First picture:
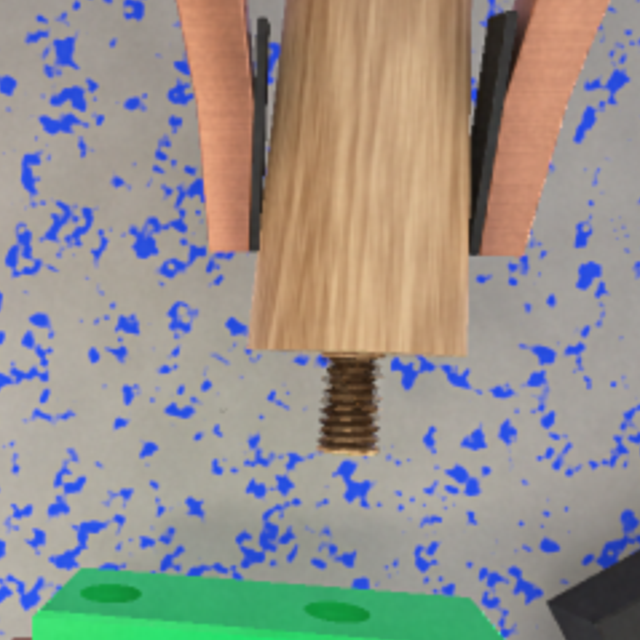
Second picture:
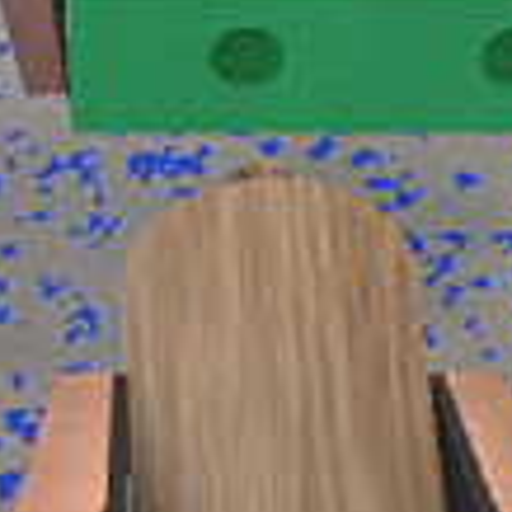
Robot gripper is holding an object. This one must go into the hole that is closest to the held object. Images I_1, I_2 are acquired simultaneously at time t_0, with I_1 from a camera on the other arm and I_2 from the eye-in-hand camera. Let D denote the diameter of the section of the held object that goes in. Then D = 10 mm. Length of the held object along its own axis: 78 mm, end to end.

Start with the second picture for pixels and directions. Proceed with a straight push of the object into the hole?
Yes. It's lined up and straight, so push it straight in.

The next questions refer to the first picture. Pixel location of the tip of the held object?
[347, 452]

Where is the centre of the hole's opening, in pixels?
[337, 611]

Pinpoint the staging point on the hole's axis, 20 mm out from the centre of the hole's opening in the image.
[344, 489]

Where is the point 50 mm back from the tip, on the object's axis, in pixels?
[367, 123]

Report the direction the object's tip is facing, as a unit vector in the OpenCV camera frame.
[-0.04, 0.99, 0.11]

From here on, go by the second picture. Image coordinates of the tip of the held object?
[258, 189]

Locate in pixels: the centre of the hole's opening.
[247, 57]

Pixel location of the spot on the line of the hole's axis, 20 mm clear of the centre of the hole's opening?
[255, 155]

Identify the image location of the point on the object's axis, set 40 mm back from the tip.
[284, 474]

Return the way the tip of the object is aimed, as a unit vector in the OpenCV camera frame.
[0.00, -0.60, 0.80]

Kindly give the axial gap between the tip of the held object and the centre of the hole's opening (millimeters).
26 mm

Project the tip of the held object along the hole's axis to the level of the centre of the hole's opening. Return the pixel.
[247, 57]

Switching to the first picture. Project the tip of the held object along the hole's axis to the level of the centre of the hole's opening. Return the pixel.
[337, 611]

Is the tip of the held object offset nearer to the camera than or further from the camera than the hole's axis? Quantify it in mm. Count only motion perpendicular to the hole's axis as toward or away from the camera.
0 mm
